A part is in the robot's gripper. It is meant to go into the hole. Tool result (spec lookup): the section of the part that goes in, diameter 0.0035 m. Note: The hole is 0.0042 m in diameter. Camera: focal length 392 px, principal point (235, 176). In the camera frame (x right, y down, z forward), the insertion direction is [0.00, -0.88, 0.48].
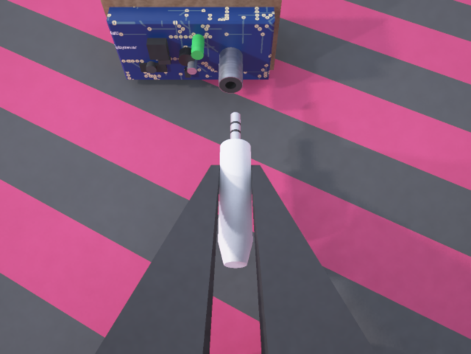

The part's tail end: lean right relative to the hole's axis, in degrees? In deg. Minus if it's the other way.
0

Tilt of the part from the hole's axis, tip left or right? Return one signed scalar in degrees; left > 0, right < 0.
0

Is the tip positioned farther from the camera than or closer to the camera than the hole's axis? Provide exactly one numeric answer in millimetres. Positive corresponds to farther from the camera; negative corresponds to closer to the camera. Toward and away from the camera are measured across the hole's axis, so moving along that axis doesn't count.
-2
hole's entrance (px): (230, 85)
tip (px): (235, 114)
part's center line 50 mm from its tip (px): (235, 250)
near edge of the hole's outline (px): (230, 81)
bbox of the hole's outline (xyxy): [225, 81, 236, 89]
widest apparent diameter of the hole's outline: 11 px
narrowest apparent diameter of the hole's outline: 8 px
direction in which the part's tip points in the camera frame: [0.00, -0.88, 0.48]
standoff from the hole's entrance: 15 mm
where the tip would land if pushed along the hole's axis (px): (235, 82)
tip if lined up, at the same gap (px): (230, 117)
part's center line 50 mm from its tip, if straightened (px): (235, 250)
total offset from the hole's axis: 2 mm
